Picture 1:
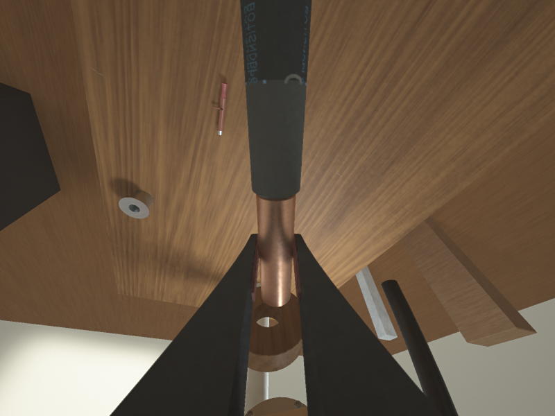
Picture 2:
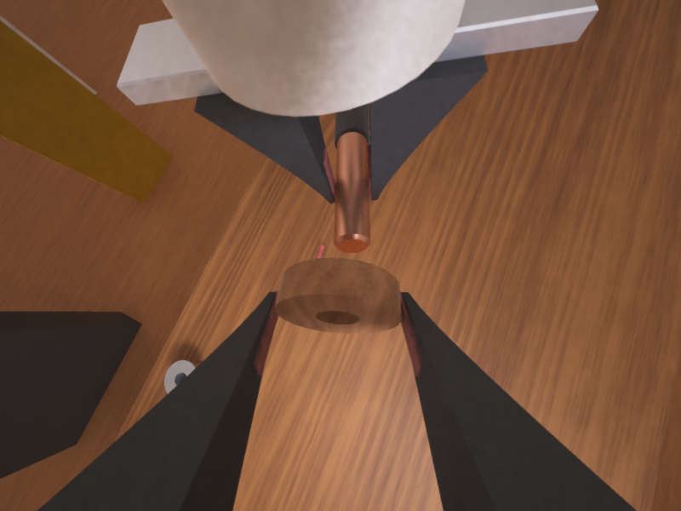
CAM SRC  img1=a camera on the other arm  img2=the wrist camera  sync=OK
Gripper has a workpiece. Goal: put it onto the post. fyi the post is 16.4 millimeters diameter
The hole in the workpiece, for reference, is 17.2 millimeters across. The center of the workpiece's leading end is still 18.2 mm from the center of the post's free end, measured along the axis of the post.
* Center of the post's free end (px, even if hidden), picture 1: (275, 295)
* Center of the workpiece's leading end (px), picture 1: (267, 314)
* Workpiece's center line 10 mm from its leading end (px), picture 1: (267, 325)
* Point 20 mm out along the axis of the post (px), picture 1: (275, 317)
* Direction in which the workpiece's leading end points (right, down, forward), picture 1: [0.04, -0.93, -0.37]
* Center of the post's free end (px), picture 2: (351, 246)
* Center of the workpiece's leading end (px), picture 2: (340, 287)
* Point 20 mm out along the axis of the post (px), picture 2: (351, 290)
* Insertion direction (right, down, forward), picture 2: [0.02, -0.91, 0.42]
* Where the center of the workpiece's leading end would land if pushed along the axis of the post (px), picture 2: (341, 248)
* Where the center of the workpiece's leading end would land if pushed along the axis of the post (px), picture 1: (267, 293)

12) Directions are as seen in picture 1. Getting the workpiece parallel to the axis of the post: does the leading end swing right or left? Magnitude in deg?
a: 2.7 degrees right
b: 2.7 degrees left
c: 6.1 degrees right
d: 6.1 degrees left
b

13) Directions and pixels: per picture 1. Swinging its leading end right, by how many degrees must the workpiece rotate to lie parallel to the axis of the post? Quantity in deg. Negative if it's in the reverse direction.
-2.7

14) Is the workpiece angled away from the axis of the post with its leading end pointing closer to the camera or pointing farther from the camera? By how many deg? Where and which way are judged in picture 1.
Farther, 6.5 degrees

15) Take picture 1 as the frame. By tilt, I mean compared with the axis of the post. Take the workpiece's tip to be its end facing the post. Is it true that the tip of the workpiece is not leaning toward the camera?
Yes

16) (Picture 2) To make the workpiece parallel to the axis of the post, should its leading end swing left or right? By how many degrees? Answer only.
Left, 3.3 degrees

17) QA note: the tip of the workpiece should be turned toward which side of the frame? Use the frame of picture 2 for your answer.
Left
